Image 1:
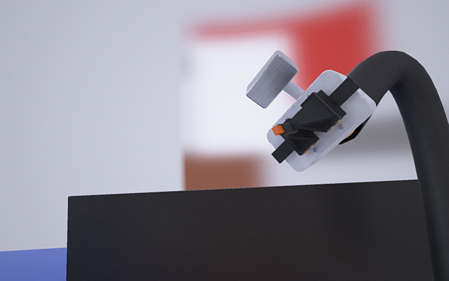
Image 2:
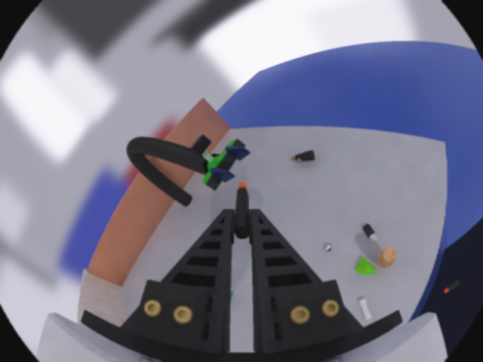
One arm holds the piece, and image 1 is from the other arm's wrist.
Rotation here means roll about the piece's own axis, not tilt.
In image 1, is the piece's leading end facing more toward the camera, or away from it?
toward

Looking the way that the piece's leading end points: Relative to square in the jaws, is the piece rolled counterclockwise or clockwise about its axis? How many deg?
counterclockwise, 14 deg
